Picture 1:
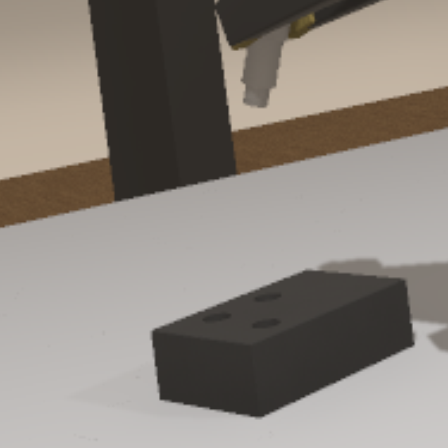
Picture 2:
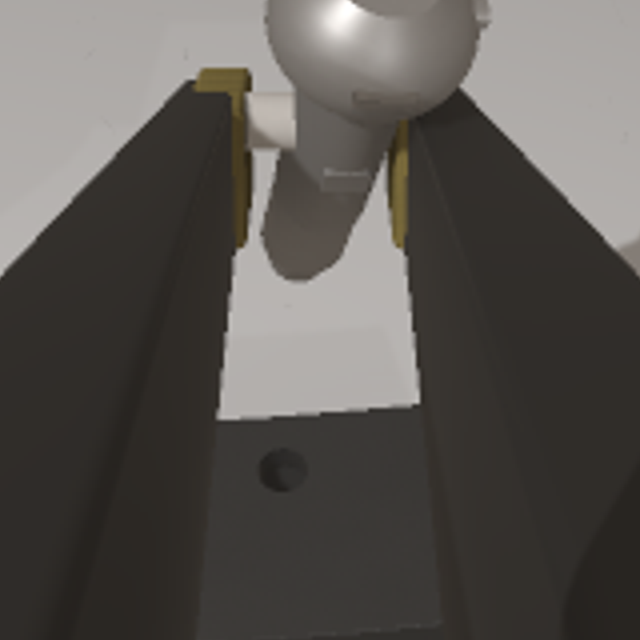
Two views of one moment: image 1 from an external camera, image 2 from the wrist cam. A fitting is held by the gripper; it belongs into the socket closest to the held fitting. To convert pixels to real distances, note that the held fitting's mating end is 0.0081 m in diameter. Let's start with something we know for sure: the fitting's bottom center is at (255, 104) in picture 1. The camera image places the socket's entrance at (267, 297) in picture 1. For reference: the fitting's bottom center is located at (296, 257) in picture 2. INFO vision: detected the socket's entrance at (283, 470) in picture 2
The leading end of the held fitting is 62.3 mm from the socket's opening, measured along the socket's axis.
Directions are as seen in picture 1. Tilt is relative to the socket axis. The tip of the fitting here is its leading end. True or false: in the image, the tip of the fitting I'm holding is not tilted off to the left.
False
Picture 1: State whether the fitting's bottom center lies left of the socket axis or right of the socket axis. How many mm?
right, 4 mm
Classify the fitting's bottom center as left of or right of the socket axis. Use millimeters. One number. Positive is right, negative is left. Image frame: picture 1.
4
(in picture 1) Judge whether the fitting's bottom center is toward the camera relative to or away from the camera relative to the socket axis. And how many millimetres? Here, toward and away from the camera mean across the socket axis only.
away, 3 mm
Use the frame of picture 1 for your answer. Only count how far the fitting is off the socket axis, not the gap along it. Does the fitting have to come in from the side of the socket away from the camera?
Yes
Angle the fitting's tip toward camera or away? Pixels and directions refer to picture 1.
toward
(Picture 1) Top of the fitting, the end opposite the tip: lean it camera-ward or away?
Away
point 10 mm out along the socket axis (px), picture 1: (263, 266)
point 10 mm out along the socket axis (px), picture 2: (280, 443)
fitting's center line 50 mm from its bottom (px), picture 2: (363, 52)
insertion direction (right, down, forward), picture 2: [0.02, 0.73, 0.69]
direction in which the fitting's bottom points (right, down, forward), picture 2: [-0.16, 0.53, 0.83]
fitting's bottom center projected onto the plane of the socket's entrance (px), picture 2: (310, 471)
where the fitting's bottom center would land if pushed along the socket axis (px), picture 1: (280, 293)
